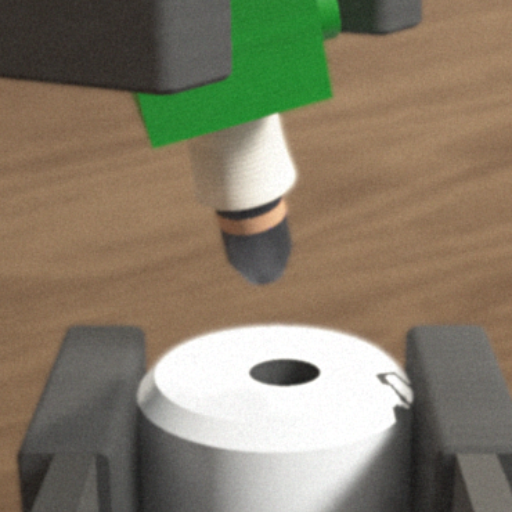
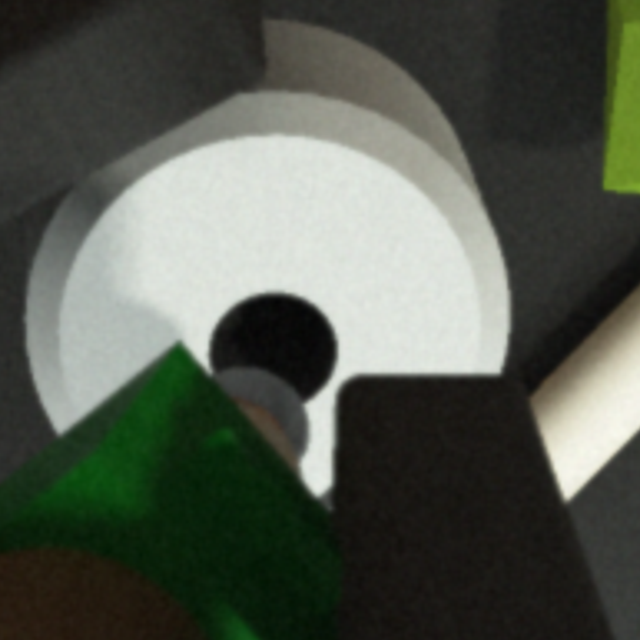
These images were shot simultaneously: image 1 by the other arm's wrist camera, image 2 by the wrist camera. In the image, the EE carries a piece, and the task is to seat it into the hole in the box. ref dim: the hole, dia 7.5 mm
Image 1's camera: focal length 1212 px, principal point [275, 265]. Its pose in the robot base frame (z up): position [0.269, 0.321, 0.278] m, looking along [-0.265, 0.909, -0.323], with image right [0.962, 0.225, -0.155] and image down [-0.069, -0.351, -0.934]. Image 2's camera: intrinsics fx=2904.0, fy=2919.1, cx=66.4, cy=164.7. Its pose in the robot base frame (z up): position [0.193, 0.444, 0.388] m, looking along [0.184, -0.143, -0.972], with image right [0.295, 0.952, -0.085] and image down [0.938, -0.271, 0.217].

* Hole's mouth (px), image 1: [284, 372]
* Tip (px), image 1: [264, 273]
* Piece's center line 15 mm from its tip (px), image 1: [233, 138]
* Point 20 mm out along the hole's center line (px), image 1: [283, 179]
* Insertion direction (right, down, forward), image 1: [0.01, 0.95, 0.32]
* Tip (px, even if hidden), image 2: [262, 406]
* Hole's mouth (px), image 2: [273, 352]
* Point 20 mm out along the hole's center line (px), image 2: [299, 509]
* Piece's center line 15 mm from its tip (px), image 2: [187, 522]
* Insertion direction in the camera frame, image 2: [0.00, -0.33, 0.94]
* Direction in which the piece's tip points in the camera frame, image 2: [0.30, -0.30, 0.90]
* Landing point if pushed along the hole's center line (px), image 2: [250, 329]
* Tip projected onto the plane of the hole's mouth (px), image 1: [265, 373]
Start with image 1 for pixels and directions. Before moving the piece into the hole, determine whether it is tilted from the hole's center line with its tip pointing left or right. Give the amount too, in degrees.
Right, 10 deg
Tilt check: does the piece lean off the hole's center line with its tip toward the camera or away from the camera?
Away
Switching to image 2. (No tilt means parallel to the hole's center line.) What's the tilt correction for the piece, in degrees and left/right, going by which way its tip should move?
17° left
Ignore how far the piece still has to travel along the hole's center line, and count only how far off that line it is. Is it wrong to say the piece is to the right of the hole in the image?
Yes
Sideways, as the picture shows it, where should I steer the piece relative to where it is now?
Further right
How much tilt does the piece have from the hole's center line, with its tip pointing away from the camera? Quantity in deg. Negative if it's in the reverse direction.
4
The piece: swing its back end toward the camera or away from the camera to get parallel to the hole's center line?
Away
